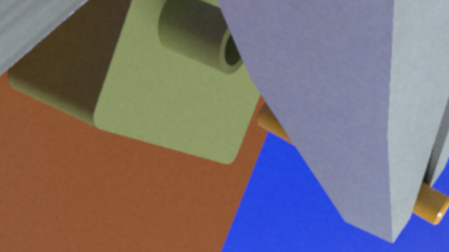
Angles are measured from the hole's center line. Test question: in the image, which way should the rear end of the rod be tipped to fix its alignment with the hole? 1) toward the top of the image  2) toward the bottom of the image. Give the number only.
1

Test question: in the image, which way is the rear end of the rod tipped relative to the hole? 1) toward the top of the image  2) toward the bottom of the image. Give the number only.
2

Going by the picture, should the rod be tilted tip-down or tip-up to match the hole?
tip-down

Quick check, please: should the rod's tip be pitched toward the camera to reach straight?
No

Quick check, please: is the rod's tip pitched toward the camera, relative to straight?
Yes

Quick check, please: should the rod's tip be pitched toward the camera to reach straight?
No

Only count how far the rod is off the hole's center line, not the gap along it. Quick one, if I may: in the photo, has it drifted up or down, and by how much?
Down, 7.7 mm

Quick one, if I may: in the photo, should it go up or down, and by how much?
Up, 7.7 mm

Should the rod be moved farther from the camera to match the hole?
No

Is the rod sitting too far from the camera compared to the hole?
Yes

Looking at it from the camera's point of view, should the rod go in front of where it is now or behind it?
front
